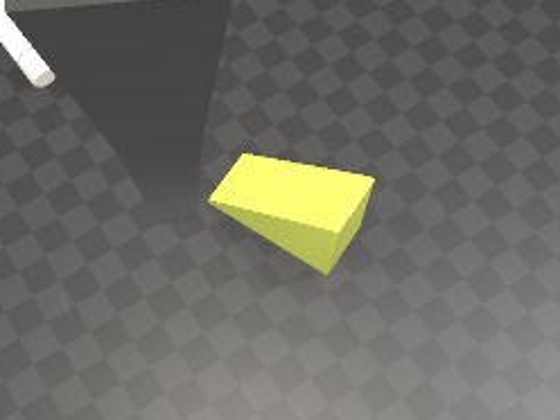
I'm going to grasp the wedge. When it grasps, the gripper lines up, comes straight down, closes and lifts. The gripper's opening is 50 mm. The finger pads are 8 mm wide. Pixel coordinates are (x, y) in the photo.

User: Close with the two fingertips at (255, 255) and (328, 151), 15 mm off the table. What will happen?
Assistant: It's held firmly, and lifts cleanly.
